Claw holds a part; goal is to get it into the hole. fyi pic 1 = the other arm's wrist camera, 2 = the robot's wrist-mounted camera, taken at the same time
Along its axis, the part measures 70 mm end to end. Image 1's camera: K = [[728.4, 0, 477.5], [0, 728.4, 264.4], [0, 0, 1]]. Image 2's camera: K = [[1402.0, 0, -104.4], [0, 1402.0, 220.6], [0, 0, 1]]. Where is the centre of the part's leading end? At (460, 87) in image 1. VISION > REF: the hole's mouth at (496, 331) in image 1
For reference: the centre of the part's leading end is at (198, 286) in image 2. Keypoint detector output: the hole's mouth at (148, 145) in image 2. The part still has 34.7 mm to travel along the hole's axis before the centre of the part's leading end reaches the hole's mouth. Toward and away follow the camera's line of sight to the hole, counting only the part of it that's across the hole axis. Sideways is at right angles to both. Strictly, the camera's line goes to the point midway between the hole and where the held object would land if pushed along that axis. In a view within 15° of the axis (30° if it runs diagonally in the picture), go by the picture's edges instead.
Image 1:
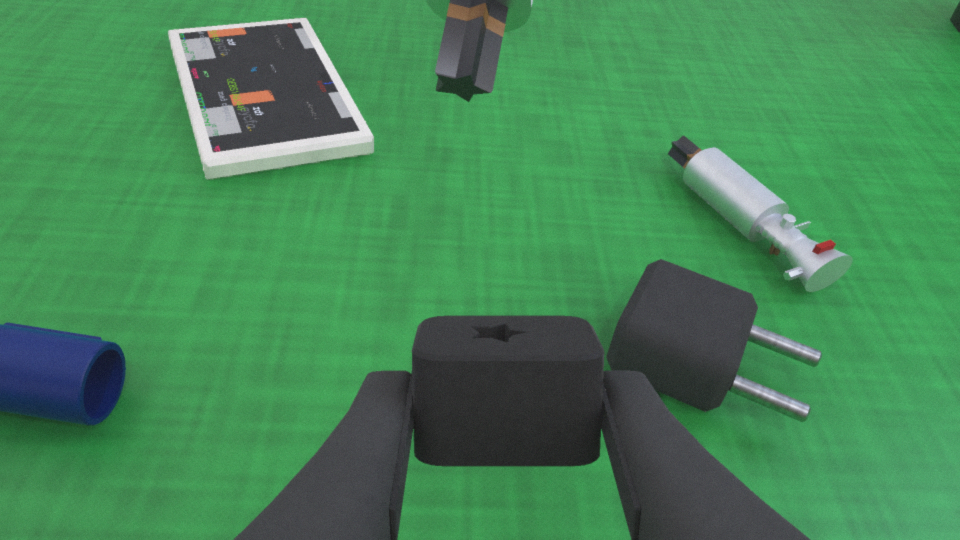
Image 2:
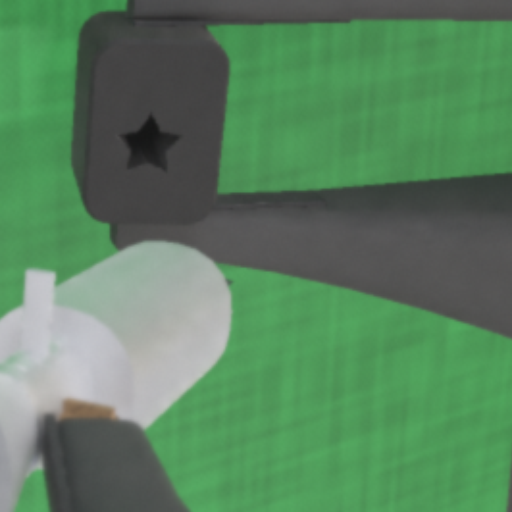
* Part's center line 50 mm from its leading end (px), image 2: (32, 405)
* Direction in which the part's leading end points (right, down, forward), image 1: [-0.18, 0.95, -0.24]
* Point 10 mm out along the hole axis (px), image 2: (160, 170)
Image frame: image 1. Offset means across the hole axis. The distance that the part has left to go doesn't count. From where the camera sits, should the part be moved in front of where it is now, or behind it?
behind
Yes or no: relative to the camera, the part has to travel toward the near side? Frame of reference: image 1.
No
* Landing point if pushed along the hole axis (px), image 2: (151, 180)
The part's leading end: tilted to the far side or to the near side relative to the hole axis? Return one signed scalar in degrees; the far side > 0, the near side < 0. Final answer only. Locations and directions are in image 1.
-28
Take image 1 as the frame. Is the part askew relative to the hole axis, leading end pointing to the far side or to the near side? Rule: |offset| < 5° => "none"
Near side
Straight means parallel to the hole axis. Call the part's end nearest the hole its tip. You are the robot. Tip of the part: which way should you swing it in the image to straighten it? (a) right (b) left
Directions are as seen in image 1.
a
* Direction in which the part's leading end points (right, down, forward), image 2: [0.47, -0.16, 0.87]
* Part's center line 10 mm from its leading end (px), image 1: (473, 22)
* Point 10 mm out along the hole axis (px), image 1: (496, 265)
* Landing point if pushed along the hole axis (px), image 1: (461, 333)
